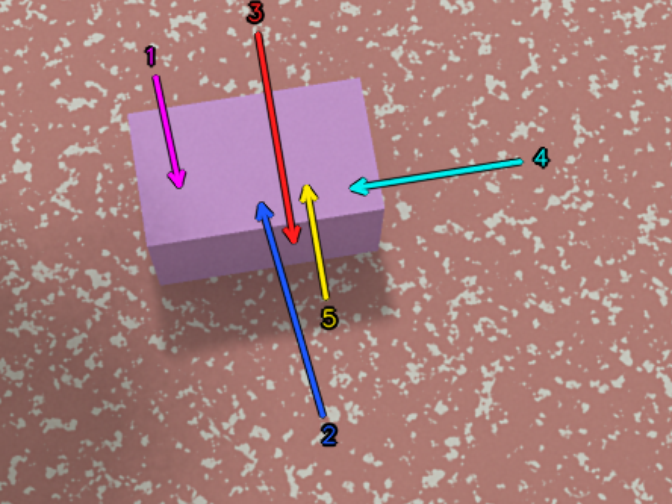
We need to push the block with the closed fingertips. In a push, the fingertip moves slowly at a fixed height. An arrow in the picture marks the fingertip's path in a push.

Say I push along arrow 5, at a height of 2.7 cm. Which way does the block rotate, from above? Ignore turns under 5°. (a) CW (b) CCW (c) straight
b

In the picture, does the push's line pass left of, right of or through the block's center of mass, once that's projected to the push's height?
Right of it
